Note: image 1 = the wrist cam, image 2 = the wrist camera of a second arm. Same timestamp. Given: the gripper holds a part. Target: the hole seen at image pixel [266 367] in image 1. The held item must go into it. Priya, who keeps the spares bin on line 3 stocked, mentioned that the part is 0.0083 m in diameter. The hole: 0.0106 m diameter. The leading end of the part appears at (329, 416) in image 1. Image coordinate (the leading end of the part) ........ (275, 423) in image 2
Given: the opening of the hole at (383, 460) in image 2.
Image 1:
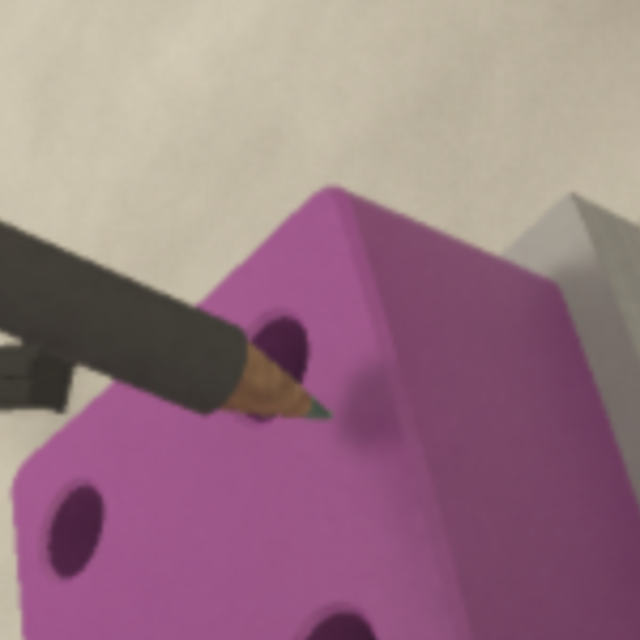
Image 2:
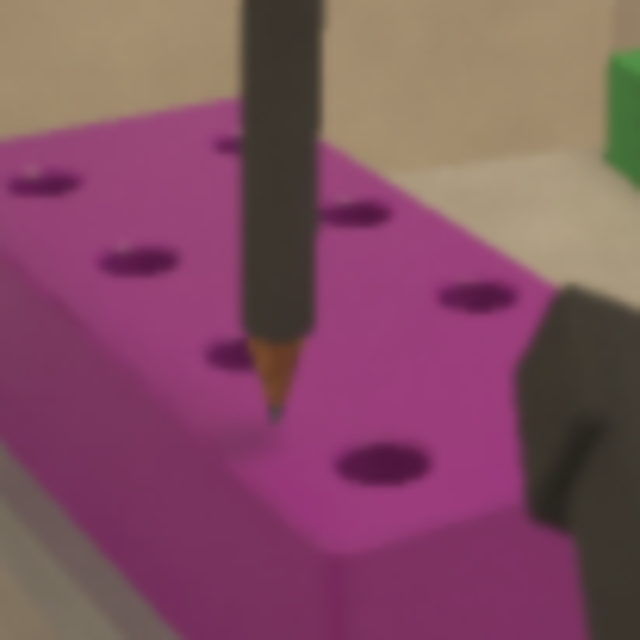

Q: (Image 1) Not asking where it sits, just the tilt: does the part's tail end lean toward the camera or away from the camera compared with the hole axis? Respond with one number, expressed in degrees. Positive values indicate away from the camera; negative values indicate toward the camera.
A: 5
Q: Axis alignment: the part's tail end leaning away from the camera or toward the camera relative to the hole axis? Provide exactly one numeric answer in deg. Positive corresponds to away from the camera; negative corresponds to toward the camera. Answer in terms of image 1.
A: 5
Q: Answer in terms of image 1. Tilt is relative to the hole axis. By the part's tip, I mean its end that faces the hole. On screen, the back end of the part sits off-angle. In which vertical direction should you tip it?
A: Down
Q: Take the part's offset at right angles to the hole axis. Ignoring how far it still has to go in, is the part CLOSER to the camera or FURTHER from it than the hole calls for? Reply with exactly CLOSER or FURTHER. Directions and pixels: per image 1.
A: CLOSER
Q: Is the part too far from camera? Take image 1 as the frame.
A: No
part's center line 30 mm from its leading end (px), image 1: (54, 299)
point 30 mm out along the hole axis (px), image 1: (12, 278)
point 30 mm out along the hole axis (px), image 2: (377, 209)
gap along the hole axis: 1.6 mm
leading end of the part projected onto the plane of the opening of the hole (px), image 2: (276, 435)
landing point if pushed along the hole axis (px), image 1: (341, 420)
